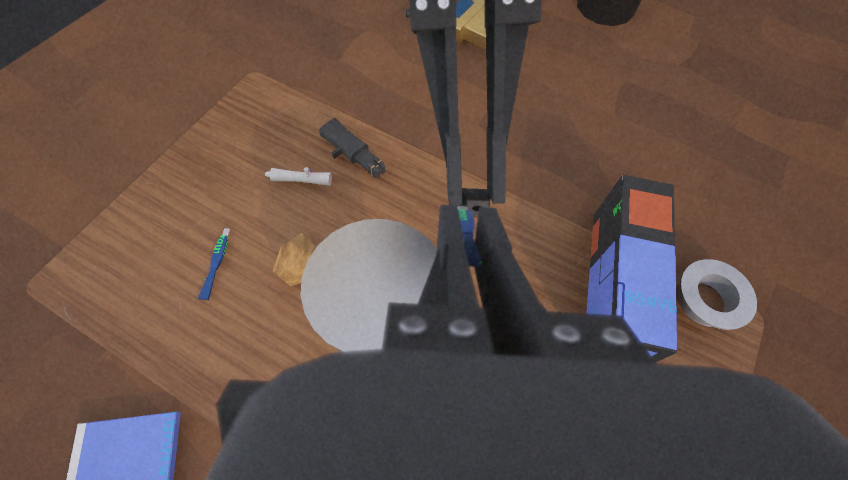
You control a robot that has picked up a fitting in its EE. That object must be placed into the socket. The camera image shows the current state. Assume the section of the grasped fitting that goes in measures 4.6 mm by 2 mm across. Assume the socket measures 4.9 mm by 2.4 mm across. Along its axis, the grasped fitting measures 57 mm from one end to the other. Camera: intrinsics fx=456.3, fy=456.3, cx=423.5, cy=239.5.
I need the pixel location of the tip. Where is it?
(462, 208)
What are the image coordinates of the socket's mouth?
(477, 208)
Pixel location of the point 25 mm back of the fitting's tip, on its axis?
(465, 227)
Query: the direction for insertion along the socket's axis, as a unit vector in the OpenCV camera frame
[0.00, -0.27, 0.96]
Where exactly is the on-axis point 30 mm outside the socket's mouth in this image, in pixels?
(487, 224)
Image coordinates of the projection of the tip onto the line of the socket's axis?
(480, 212)
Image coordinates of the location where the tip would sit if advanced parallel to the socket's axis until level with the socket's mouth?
(460, 204)
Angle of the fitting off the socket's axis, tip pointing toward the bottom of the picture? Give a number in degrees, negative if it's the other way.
-5
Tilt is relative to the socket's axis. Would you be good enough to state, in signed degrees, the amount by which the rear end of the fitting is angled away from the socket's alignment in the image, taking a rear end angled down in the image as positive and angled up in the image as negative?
+5°
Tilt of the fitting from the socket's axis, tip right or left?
right
